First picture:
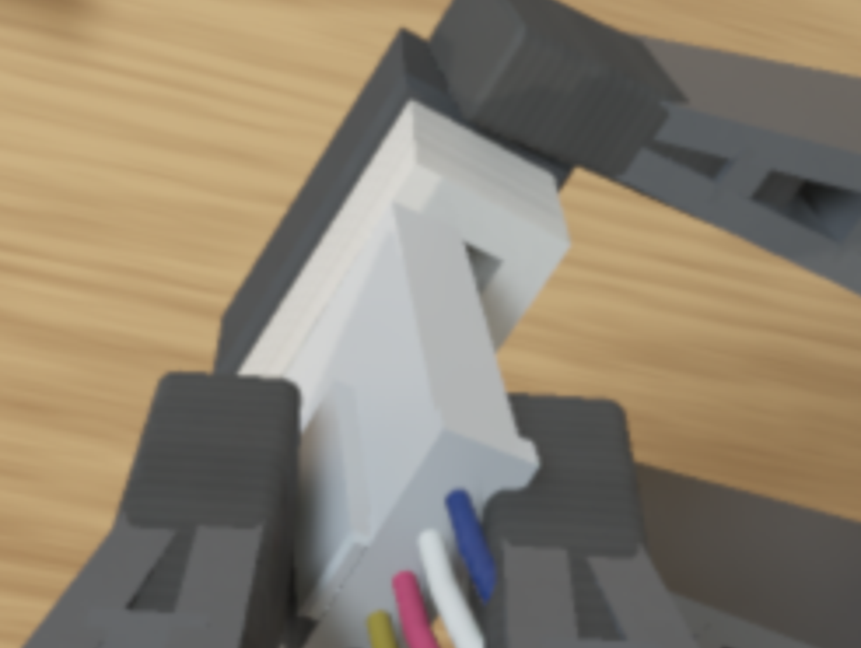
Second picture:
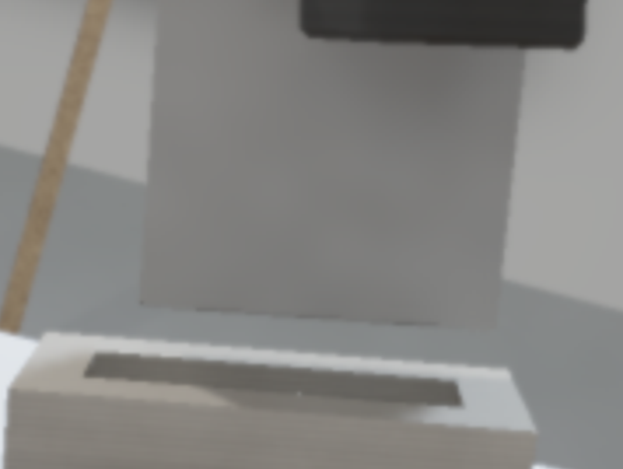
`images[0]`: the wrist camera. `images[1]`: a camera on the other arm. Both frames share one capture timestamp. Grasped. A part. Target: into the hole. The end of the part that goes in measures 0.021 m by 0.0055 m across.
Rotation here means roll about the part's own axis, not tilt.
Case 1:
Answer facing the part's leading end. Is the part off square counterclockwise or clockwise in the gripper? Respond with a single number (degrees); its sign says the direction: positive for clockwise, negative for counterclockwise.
-25
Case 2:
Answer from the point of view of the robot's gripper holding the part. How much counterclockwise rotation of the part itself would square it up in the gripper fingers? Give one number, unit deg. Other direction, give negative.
25
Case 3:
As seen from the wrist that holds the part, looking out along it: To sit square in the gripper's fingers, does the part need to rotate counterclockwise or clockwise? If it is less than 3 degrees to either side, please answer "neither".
Counterclockwise
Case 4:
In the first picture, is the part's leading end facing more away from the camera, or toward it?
Away
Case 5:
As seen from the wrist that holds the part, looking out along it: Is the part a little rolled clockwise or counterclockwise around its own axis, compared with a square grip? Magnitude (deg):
Clockwise, 25 degrees
